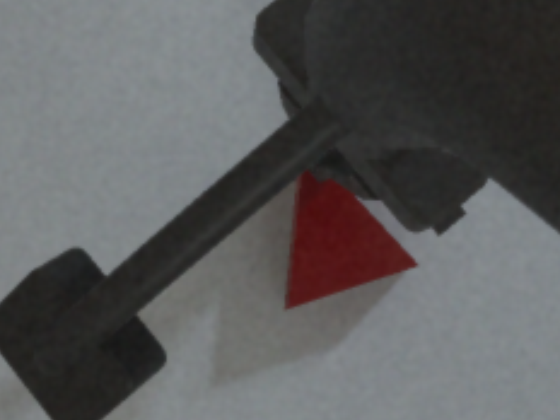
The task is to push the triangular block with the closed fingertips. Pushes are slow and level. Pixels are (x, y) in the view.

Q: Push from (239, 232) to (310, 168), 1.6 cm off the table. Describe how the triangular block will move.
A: It slides, and turns clockwise by about 25° (seen from above).
